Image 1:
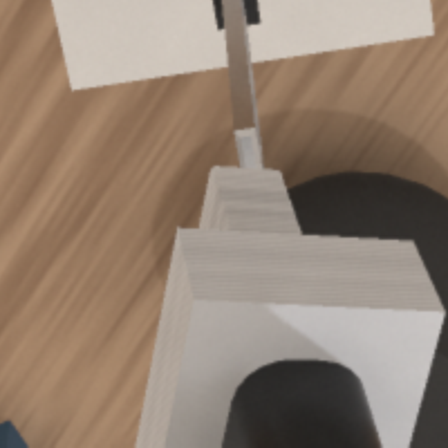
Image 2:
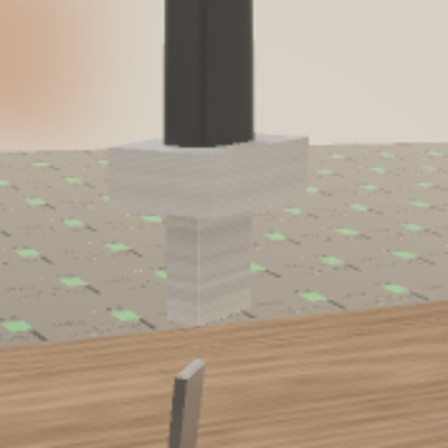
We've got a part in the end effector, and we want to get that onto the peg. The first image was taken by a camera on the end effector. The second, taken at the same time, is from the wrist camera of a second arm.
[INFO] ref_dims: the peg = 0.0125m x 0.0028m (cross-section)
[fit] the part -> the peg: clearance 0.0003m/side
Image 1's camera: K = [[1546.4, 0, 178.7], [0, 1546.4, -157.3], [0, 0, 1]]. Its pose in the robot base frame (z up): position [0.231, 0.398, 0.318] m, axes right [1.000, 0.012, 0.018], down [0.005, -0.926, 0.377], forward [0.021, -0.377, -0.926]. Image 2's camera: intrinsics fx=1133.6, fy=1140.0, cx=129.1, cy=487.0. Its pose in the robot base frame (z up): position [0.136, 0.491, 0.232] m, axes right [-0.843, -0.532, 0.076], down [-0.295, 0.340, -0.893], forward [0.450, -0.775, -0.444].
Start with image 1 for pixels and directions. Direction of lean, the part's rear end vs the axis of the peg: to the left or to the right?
right

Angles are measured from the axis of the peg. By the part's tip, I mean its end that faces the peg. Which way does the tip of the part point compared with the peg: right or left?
Left

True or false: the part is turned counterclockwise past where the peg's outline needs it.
False

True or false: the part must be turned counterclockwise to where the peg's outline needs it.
True
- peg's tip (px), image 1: [251, 172]
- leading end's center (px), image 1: [233, 230]
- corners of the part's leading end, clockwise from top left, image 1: [210, 164], [281, 168], [254, 292], [186, 289]
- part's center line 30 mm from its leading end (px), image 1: [280, 398]
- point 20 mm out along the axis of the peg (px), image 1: [262, 267]
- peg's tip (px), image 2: [190, 366]
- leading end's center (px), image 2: [209, 315]
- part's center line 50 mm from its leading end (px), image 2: [209, 65]
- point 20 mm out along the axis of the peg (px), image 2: [200, 277]
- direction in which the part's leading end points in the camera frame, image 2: [0.03, 0.92, 0.39]
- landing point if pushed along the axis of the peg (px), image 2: [203, 370]
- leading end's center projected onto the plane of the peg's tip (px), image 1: [228, 172]

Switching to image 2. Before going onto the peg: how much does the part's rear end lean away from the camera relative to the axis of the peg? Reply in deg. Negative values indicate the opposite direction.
3

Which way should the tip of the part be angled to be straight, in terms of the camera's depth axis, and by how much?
Away from the camera, 3°

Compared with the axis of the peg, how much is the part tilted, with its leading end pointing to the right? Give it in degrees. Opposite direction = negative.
6

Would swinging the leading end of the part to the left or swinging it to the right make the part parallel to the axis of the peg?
left
